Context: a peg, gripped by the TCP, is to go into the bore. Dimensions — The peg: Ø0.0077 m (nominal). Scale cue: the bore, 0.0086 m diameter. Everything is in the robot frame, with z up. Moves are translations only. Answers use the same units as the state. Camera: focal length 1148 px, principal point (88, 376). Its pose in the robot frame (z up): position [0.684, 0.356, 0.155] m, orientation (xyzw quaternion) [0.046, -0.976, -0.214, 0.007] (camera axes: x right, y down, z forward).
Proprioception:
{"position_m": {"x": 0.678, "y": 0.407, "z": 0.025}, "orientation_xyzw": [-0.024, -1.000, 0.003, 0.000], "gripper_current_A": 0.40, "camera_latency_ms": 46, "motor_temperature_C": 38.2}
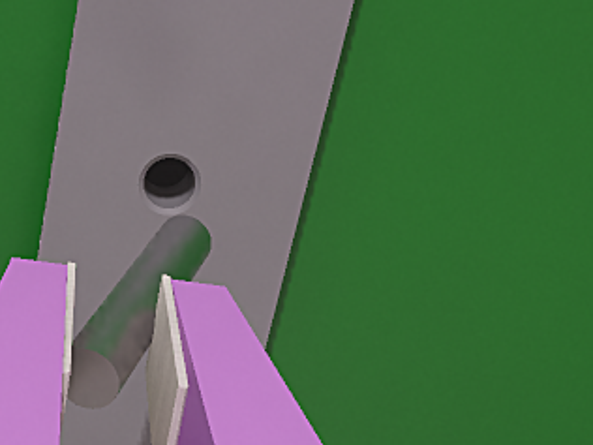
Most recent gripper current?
0.40 A

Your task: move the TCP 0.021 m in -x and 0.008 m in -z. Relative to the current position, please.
{"x": -0.021, "y": 0.000, "z": -0.008}

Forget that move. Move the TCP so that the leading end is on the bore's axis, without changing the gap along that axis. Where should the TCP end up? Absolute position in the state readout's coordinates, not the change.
{"x": 0.678, "y": 0.407, "z": 0.025}
